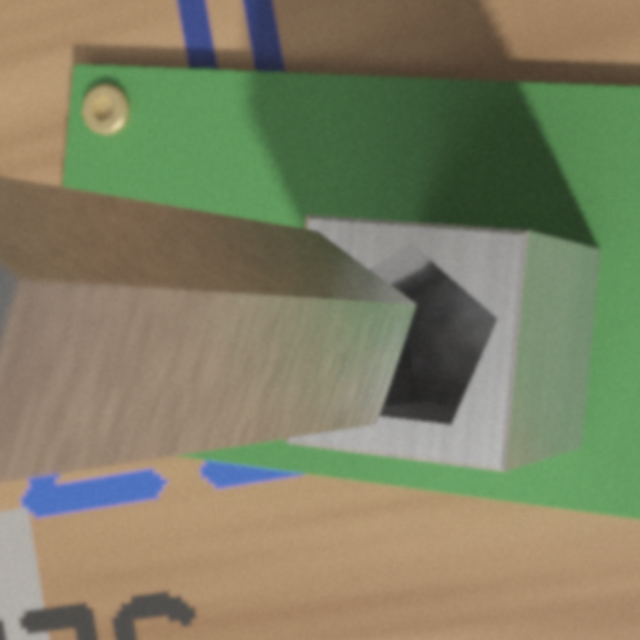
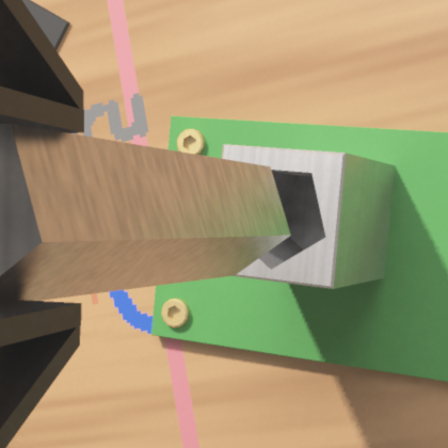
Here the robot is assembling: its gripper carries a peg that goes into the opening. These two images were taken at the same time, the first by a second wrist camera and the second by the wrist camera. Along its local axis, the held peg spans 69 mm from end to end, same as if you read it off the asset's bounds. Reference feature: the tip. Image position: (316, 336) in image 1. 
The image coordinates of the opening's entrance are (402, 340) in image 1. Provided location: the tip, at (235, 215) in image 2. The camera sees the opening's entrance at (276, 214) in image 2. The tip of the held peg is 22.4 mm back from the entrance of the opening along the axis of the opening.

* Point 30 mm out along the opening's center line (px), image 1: (299, 340)
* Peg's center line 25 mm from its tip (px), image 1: (204, 336)
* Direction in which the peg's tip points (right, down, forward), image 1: [0.43, 0.02, 0.90]
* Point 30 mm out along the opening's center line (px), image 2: (209, 212)
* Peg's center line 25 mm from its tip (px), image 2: (166, 213)
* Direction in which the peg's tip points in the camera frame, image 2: [0.43, 0.02, 0.90]
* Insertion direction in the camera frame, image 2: [0.43, 0.02, 0.90]
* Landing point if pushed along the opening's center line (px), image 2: (282, 216)
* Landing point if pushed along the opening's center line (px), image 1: (391, 336)
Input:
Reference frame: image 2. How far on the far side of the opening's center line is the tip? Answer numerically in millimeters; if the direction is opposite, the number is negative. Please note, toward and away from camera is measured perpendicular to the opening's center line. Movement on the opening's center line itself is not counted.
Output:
-1.0
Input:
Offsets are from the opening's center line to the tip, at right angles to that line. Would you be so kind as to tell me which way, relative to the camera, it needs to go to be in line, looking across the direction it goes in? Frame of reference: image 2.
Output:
Away from the camera
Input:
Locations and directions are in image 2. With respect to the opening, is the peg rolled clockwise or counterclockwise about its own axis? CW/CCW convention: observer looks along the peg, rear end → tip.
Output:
Counterclockwise
